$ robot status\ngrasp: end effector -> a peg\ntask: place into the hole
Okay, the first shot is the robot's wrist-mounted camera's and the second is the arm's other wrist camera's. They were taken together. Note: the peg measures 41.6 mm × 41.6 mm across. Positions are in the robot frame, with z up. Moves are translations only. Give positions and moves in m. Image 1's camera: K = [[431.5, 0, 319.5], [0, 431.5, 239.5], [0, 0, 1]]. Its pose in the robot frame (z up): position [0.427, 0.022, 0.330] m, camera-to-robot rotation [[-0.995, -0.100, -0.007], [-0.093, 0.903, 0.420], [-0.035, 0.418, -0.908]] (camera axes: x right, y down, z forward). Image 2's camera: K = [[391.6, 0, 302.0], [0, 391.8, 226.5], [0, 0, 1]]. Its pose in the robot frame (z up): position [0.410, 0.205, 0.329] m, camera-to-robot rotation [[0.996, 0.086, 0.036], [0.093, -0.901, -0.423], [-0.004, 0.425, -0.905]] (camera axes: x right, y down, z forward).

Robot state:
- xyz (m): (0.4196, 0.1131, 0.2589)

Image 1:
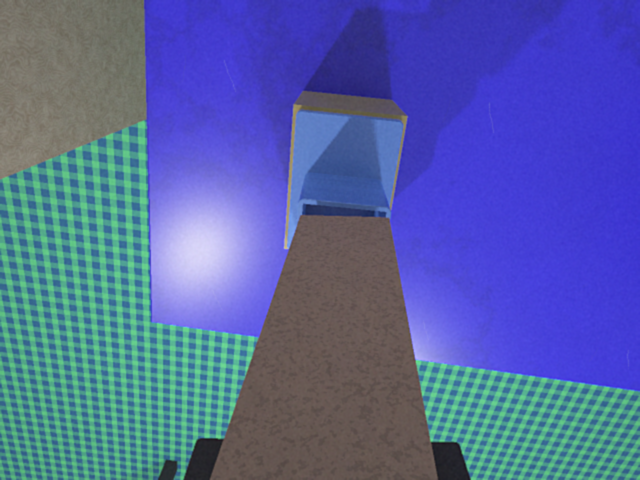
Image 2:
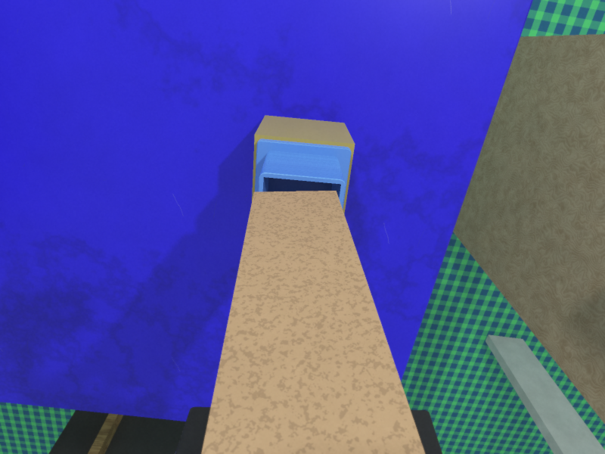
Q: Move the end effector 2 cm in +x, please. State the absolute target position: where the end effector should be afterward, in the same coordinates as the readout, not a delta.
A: (0.4396, 0.1131, 0.2589)
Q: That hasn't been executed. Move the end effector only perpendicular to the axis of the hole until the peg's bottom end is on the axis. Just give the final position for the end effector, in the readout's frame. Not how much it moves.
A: (0.4211, 0.1141, 0.2589)
